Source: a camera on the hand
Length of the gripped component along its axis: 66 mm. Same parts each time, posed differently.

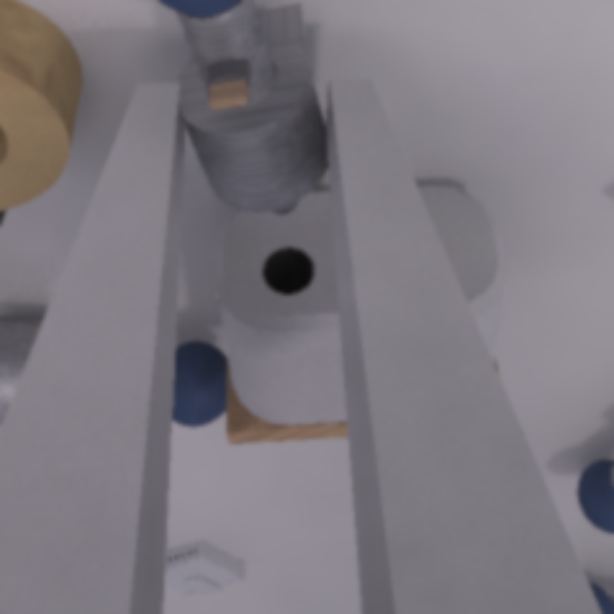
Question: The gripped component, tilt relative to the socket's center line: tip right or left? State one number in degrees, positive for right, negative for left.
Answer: 9

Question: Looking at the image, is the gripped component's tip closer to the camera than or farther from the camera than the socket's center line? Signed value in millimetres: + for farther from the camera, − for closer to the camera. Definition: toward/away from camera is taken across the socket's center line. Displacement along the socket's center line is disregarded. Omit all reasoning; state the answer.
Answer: 1.8

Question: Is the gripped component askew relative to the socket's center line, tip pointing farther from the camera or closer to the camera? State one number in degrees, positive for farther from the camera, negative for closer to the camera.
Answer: -1

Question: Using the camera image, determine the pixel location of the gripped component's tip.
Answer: (283, 201)

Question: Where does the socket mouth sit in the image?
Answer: (288, 270)

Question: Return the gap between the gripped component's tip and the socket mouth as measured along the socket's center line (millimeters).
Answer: 18.5 mm

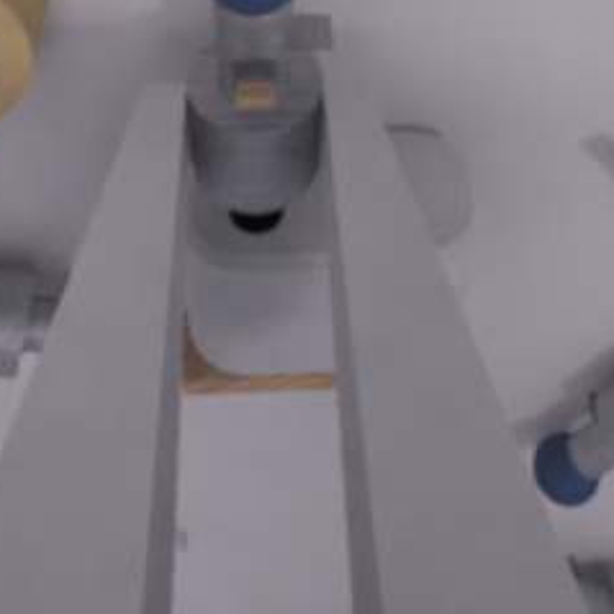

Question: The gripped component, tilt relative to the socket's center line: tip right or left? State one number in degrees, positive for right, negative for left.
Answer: 0

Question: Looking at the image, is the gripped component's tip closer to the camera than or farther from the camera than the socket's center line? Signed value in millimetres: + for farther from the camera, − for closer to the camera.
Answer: 0.0

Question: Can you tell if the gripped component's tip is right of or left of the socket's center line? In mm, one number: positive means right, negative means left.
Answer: 0.0

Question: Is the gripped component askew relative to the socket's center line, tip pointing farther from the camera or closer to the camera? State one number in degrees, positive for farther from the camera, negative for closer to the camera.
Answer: 0

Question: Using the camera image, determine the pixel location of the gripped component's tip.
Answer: (256, 202)

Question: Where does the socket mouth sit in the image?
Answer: (256, 210)

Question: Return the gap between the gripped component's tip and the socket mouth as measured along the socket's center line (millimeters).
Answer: 2.3 mm

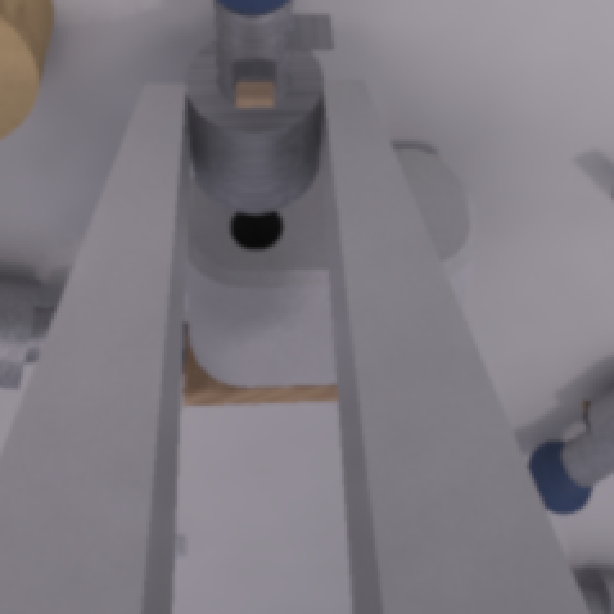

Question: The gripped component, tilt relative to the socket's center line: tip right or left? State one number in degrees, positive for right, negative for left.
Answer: 0

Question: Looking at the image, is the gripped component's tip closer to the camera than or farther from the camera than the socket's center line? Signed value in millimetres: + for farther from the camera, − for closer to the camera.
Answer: -0.3

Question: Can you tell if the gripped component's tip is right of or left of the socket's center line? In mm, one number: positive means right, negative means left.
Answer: 0.0

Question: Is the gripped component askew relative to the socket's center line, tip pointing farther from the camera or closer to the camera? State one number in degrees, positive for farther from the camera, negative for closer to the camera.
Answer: 0

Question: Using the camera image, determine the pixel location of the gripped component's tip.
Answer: (256, 202)

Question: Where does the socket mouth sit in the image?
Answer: (256, 226)

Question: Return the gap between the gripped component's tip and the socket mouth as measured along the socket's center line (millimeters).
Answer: 7.7 mm

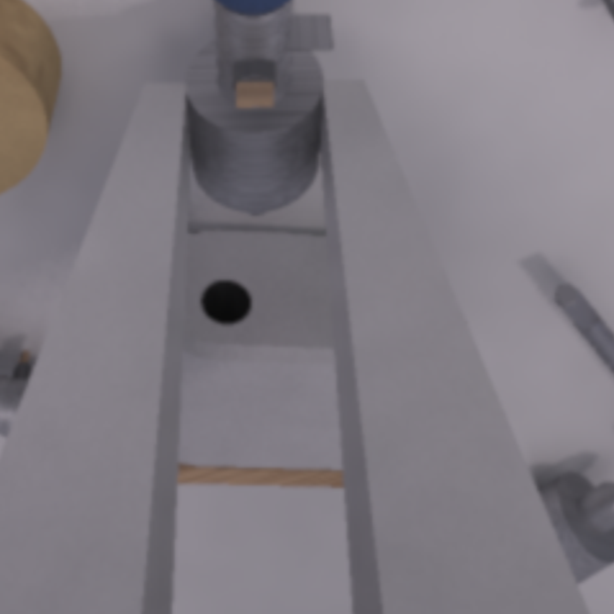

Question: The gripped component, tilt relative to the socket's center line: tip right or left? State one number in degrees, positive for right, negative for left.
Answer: 7

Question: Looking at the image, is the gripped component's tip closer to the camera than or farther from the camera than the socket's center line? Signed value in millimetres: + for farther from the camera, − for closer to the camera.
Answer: 0.5

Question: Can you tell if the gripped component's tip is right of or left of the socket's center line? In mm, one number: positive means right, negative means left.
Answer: 2.3

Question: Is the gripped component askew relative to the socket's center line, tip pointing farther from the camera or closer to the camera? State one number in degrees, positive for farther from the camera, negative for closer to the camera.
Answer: 7

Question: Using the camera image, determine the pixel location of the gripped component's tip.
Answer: (256, 202)

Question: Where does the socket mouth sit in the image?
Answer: (226, 301)

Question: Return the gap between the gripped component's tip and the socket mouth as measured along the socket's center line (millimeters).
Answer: 27.6 mm

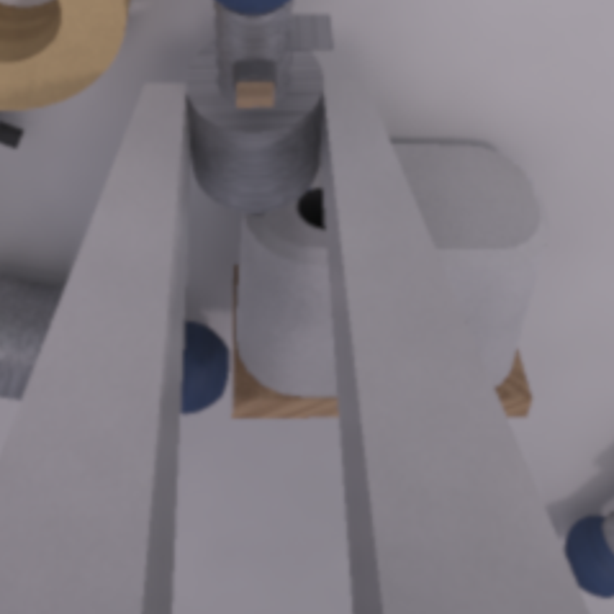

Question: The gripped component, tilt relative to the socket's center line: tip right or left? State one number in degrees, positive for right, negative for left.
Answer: 2

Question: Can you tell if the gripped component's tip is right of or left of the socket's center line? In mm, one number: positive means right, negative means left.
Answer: -12.0

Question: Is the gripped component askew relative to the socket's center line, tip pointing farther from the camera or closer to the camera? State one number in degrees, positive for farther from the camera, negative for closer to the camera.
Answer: 8

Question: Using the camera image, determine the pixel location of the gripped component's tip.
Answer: (256, 202)

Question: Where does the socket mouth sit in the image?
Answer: (324, 208)

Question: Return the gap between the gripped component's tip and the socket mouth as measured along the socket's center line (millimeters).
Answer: 0.6 mm

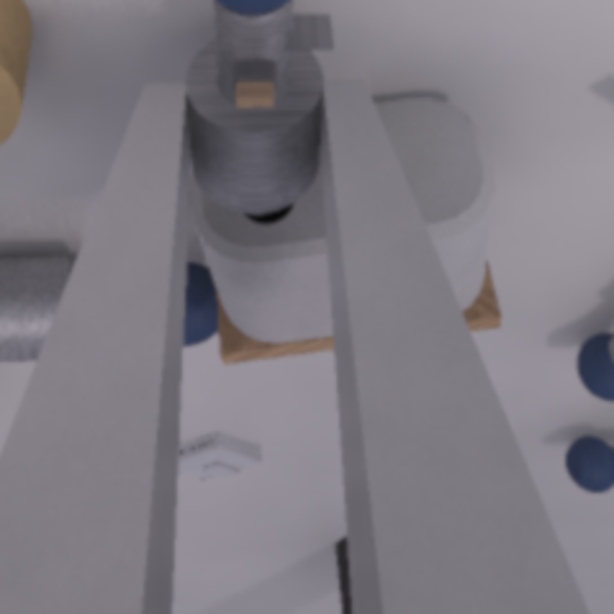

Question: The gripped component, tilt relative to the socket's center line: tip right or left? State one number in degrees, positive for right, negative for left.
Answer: -8

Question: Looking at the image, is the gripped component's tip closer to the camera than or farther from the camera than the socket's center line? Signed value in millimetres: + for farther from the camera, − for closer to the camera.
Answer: -1.6

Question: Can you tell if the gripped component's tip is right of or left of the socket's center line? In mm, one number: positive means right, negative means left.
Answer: -2.1

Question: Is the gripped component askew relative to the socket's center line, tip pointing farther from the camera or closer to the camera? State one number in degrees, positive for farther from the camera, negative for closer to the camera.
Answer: -6

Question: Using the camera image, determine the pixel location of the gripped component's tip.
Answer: (256, 202)

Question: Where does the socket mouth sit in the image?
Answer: (267, 198)

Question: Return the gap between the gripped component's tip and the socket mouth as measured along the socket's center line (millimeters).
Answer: 2.6 mm

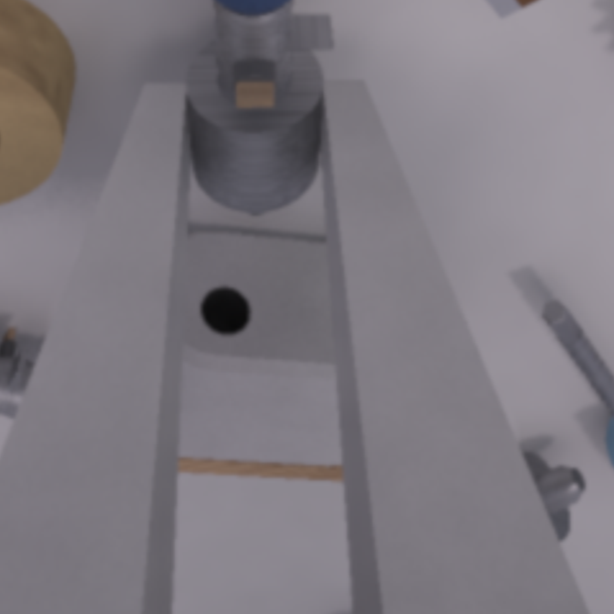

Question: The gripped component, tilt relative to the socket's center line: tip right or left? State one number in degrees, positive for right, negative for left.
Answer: 12

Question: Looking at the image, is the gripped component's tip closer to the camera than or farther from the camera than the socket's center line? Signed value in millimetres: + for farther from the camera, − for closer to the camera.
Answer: 3.5

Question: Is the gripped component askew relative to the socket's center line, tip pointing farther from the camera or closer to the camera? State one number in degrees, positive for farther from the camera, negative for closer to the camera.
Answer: 4

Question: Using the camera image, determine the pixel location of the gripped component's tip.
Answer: (256, 202)

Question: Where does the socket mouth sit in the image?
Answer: (225, 310)

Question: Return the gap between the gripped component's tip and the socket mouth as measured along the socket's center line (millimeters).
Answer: 29.0 mm

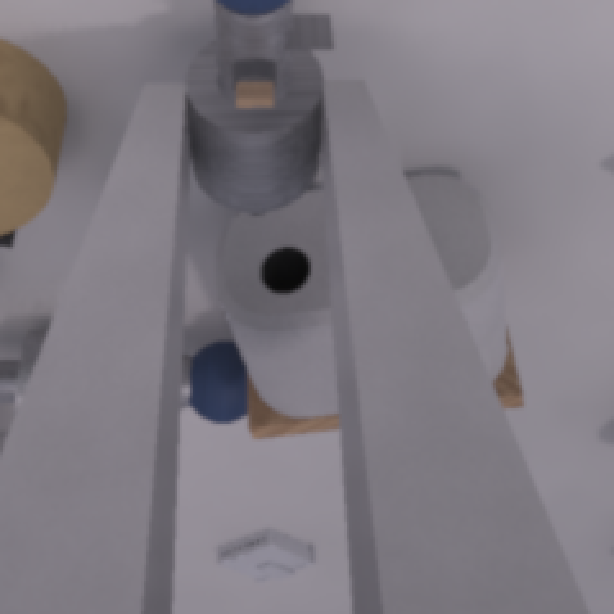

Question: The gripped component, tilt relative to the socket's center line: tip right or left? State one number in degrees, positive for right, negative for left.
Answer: -10

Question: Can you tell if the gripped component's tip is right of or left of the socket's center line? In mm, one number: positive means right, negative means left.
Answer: -1.3

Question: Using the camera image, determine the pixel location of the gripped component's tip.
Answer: (256, 202)

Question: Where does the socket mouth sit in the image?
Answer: (285, 270)

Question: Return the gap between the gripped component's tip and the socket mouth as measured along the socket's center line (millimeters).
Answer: 22.2 mm
